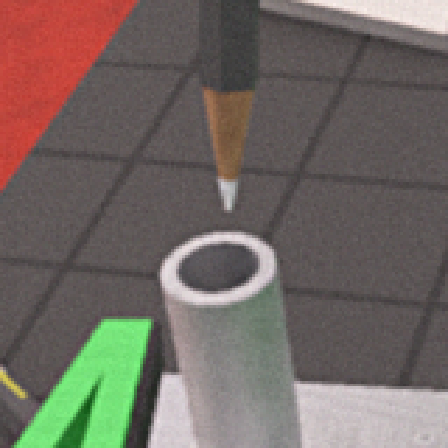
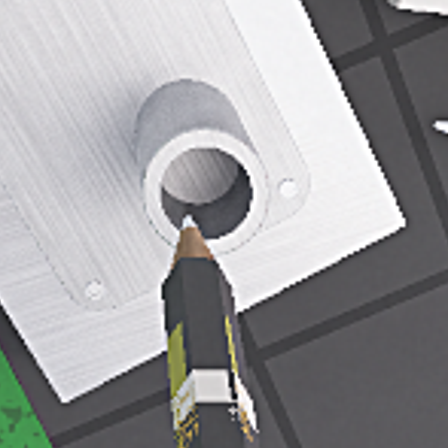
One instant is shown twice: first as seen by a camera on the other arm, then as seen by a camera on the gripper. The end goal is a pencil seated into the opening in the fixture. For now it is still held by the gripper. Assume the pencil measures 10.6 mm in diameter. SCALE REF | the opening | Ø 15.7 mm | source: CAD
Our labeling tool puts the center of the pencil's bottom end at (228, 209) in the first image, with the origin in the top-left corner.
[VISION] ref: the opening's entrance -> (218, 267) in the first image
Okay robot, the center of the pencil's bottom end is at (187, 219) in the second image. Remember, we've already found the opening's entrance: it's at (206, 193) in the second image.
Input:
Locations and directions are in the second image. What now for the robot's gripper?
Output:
Tilt the pencil's tail end 12° toward the top of the picture, pivoting on its leading end. Shift the pencil 3.8 mm to the right. Then push it straight in.
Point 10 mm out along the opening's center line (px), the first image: (211, 223)
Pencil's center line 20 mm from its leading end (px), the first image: (229, 105)
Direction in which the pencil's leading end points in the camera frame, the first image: [-0.05, 0.85, 0.52]
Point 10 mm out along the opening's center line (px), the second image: (209, 205)
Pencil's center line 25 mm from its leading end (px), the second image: (197, 288)
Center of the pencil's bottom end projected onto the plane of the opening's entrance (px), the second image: (183, 202)
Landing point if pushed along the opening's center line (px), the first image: (238, 269)

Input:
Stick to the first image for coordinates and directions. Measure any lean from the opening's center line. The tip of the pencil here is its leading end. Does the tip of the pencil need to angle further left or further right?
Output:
Further right

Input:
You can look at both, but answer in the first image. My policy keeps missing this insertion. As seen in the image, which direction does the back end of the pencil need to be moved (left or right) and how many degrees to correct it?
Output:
Left, 9 degrees

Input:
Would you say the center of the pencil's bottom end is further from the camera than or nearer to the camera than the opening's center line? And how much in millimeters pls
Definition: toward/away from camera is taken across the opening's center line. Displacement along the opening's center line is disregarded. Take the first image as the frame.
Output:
1.8 mm nearer
